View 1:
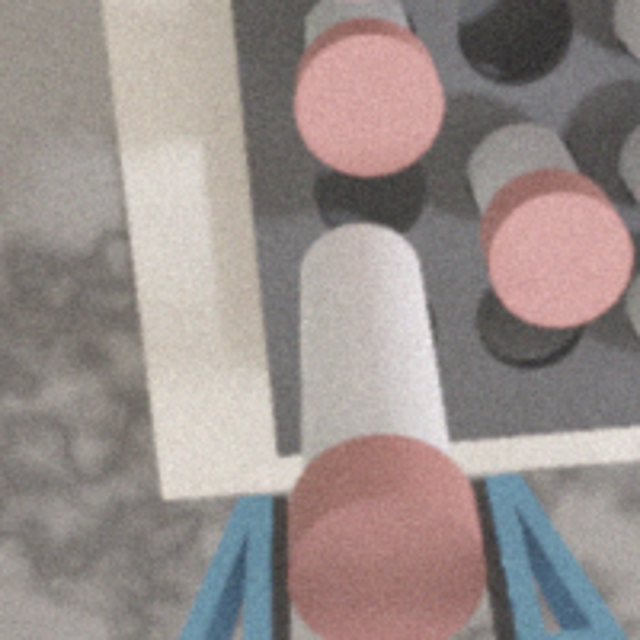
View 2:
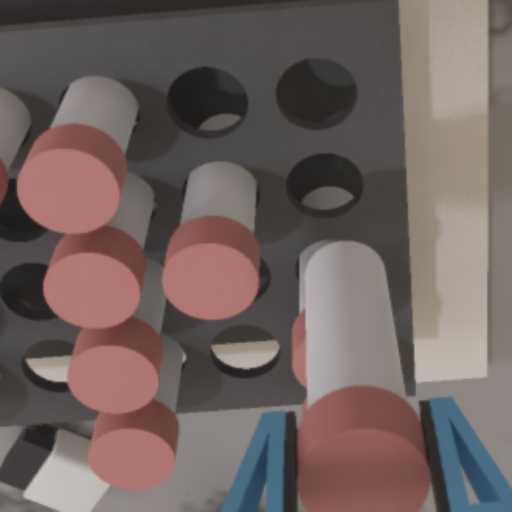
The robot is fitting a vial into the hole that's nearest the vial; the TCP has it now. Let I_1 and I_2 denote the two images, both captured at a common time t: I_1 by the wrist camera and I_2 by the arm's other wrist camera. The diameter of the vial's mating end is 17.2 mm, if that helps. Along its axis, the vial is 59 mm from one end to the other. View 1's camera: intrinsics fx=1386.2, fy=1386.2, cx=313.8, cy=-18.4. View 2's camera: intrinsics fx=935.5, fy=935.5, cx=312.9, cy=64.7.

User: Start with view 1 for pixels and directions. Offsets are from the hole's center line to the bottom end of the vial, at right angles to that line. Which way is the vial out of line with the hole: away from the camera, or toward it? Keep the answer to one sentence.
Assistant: It is out of line toward the camera.
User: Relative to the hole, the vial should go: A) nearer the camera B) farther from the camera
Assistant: B
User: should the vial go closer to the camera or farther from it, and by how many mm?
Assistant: farther from the camera, 0.7 mm
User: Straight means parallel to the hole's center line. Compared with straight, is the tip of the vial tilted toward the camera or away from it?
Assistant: The tip is tilted 6.8° toward the camera.
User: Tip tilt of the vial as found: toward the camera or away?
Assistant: As found, the tip is tilted 6.8° toward the camera.
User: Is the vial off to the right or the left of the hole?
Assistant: It's off to the left.
